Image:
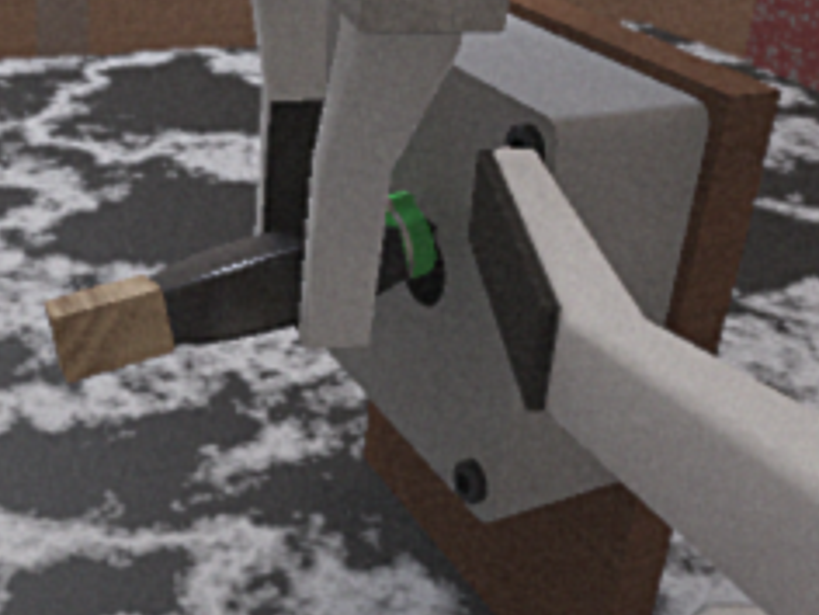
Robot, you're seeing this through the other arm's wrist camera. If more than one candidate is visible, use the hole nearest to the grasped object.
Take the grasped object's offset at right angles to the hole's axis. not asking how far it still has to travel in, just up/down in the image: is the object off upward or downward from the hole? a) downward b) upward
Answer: b
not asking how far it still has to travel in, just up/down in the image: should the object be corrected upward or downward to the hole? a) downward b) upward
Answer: a
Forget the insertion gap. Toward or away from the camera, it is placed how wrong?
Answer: Too much toward the camera
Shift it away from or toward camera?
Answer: Away
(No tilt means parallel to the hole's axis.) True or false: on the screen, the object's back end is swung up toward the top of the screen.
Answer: False
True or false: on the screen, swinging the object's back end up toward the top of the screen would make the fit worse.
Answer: False
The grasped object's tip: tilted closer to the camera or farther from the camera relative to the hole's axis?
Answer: Closer
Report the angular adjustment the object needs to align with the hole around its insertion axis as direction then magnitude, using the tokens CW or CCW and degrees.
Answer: CW 21
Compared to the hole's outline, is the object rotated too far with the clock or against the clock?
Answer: against
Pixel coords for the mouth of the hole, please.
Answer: (422, 267)
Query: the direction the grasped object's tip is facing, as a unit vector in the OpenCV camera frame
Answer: [0.92, -0.23, 0.31]
